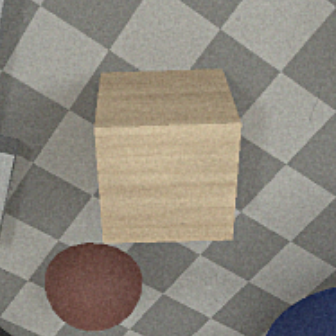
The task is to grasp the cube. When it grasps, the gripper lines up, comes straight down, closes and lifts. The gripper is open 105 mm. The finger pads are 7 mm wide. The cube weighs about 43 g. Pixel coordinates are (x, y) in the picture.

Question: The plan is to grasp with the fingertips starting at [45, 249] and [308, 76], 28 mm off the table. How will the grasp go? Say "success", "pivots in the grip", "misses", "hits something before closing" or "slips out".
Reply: success
